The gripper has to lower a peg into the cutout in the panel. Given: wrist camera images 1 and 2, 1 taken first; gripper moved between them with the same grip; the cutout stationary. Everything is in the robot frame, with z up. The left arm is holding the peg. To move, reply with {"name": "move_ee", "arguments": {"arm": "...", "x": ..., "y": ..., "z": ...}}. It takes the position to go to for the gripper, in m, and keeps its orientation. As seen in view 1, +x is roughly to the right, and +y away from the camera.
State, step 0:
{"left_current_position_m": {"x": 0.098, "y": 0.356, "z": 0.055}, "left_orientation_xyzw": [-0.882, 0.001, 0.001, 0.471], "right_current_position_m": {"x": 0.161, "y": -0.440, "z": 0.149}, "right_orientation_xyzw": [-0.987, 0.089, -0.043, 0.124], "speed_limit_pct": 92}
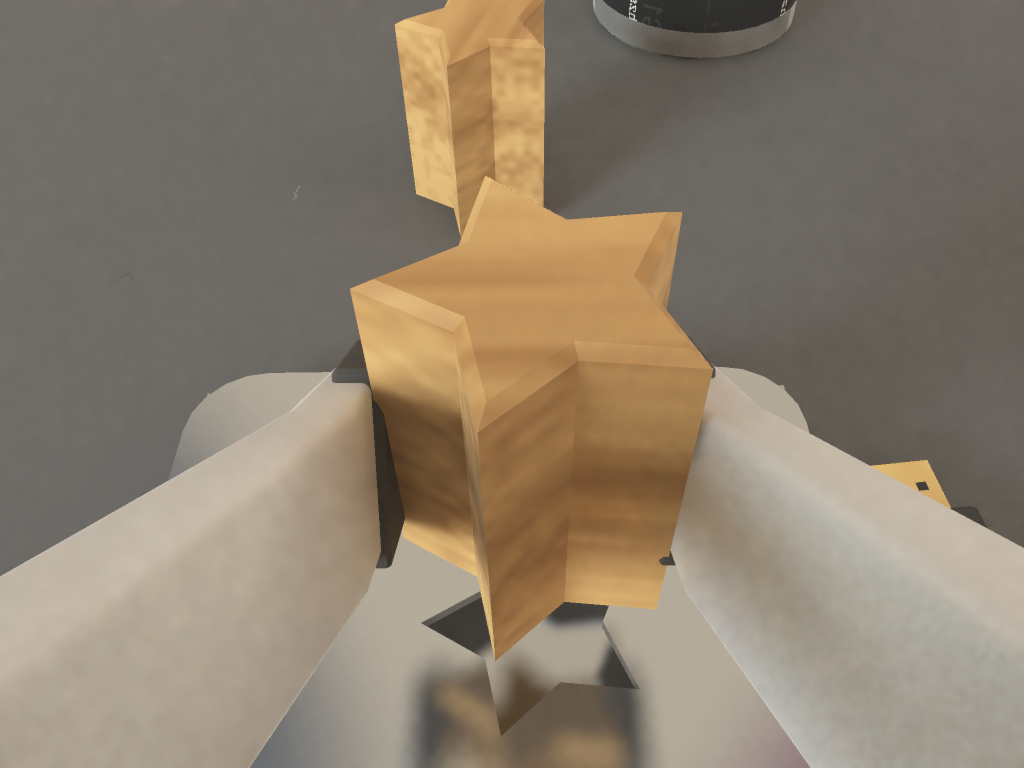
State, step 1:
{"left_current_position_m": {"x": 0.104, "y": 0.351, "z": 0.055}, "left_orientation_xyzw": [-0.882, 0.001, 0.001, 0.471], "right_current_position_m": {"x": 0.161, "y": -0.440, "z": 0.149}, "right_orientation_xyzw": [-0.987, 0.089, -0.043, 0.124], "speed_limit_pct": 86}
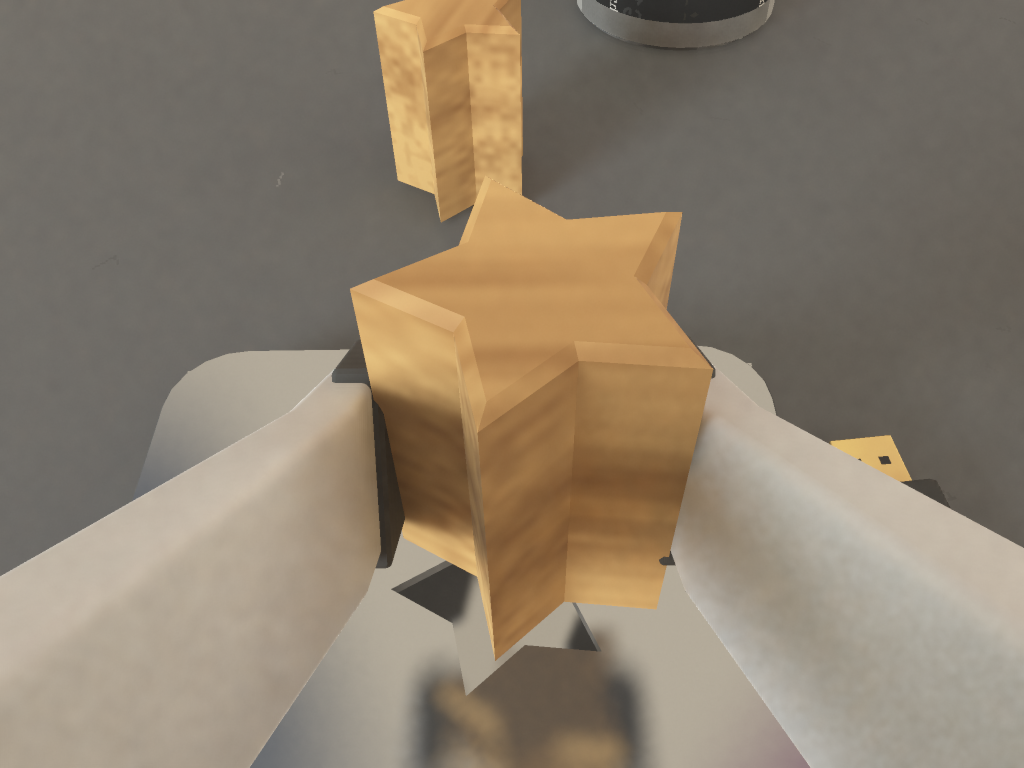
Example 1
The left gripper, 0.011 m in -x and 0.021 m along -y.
{"name": "move_ee", "arguments": {"arm": "left", "x": 0.093, "y": 0.330, "z": 0.055}}
